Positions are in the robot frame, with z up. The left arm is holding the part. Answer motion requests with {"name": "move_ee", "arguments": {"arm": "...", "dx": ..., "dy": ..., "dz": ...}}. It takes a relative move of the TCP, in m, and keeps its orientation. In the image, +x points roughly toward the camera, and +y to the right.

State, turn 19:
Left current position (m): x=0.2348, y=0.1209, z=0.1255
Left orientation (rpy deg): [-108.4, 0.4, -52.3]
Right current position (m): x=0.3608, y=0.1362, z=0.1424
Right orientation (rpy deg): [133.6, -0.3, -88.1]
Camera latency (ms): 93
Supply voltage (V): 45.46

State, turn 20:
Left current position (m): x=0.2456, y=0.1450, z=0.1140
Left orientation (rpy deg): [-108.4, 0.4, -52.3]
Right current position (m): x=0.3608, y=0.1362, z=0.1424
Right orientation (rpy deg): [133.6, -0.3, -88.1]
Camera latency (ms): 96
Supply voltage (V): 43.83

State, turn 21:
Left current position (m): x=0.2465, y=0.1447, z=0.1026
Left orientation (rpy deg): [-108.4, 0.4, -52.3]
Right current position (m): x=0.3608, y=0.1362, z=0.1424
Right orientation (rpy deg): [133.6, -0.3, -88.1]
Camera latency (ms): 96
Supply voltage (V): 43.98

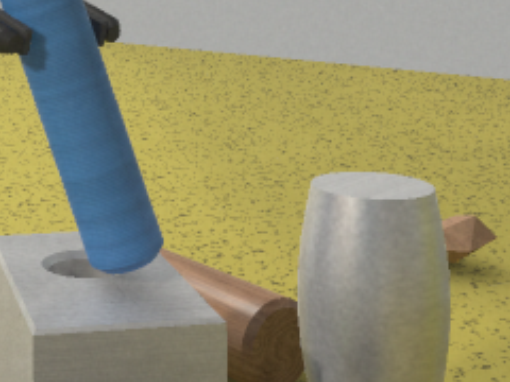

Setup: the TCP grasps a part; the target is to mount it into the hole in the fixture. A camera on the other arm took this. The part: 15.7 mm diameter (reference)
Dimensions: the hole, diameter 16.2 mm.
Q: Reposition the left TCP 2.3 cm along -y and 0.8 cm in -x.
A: {"name": "move_ee", "arguments": {"arm": "left", "dx": -0.0080, "dy": -0.0230, "dz": 0.0000}}
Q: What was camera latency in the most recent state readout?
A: 96 ms
